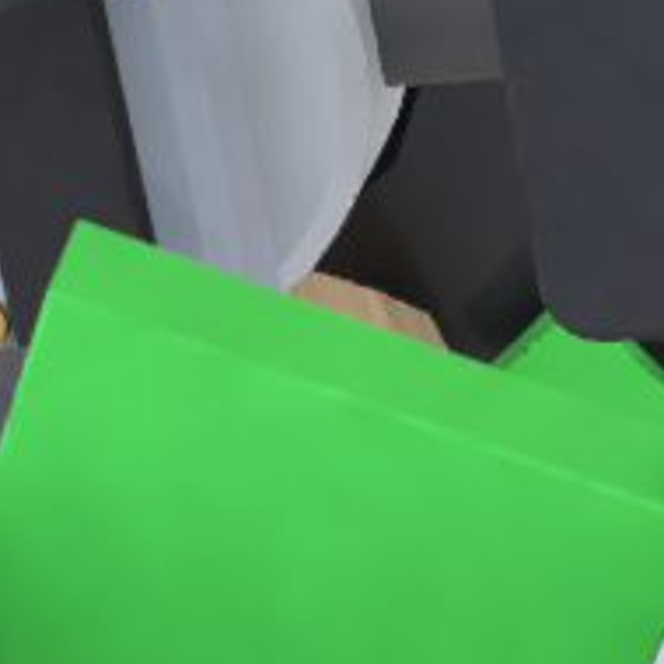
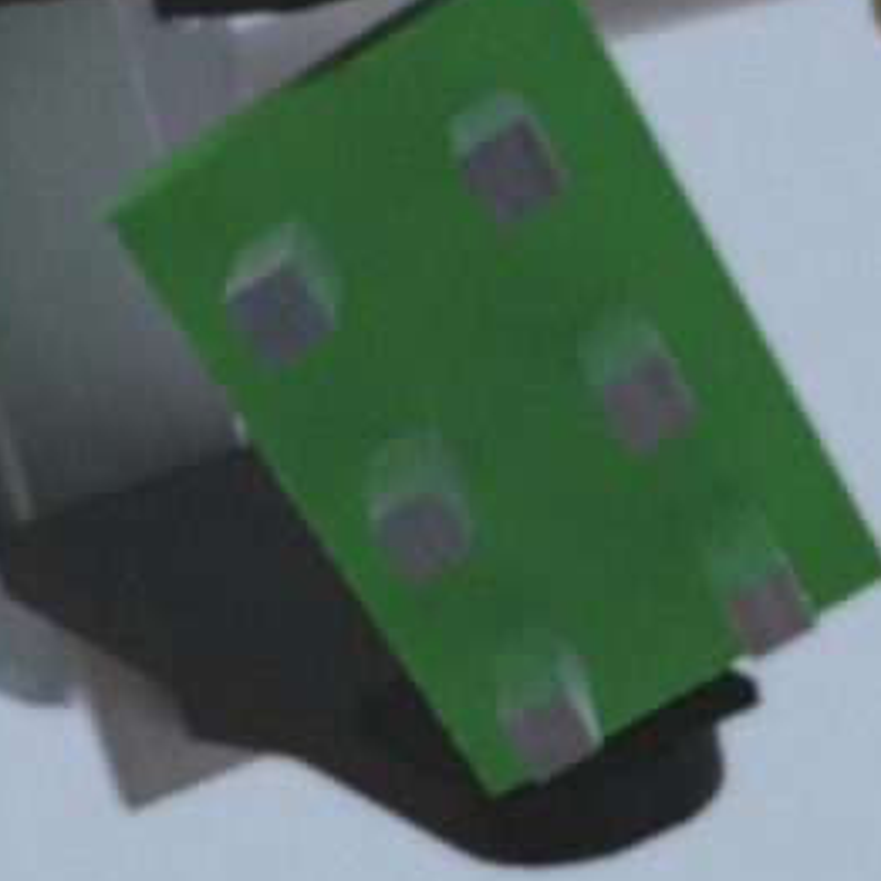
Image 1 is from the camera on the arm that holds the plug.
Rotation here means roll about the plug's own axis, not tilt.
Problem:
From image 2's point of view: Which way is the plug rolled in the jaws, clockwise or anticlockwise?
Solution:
Anticlockwise
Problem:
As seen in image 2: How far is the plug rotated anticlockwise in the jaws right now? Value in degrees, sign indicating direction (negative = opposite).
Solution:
18
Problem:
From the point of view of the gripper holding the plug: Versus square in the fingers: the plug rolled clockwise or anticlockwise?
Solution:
Clockwise
